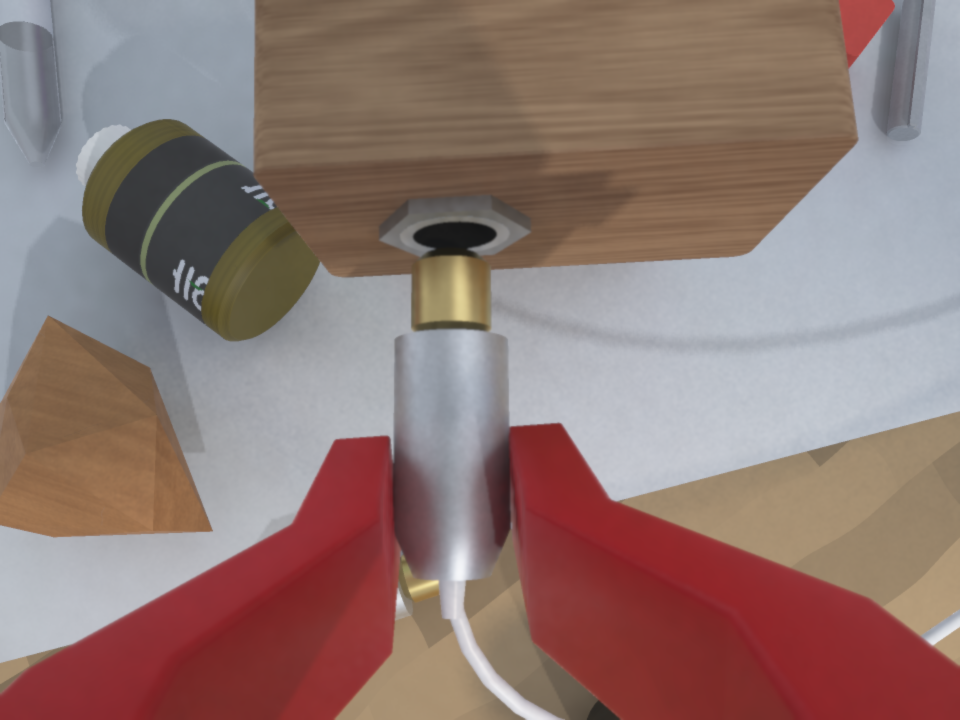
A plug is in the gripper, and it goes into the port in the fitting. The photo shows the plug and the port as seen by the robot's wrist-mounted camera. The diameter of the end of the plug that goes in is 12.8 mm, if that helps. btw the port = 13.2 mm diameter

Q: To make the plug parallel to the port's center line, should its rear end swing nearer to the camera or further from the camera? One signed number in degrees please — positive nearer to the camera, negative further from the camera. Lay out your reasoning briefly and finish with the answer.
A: Tip at (451, 256)
50 mm back along its center line: (452, 574)
If it were straight, that would be at (463, 574)
The difference has a component of 0.4 px further from the camera
At about 0.61 px/mm, that's 0.4 / 0.61 = 0.7 mm
Its rear end leans asin(0.7 / 50) = 1° that way, so its tip points nearer to the camera
So: 1
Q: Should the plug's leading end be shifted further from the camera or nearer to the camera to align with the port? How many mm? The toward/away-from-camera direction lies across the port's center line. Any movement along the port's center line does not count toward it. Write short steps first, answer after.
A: Tip at (451, 256), port at (455, 236)
Gap along the axis ≈ 1.5 mm
Pushed straight in, it lands at (450, 247)
Its miss has a component of 10.9 px further from the camera
Scale that way ≈ 2.08 px/mm
Offset = 10.9 / 2.08 = 5.2 mm
So: 5.2 mm nearer
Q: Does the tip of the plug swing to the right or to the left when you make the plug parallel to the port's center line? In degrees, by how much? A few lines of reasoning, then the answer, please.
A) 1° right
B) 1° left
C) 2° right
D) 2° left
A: Tip at (451, 256)
50 mm back along its center line: (452, 574)
If it were straight, that would be at (463, 574)
The difference has a component of 11.9 px to the left
At about 6.64 px/mm, that's 11.9 / 6.64 = 1.8 mm
Its rear end leans asin(1.8 / 50) = 2° that way, so its tip points to the right
So: D
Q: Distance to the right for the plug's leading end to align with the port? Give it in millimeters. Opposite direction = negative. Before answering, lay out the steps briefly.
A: Tip at (451, 256), port at (455, 236)
Gap along the axis ≈ 1.5 mm
Pushed straight in, it lands at (450, 247)
Its miss has a component of 4.6 px to the left
Scale that way ≈ 6.29 px/mm
Offset = 4.6 / 6.29 = 0.7 mm
So: 0.7
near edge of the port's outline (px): (454, 221)
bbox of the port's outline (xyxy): [412, 220, 496, 249]
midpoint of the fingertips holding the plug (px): (452, 490)
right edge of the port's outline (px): (497, 234)
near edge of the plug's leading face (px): (450, 247)
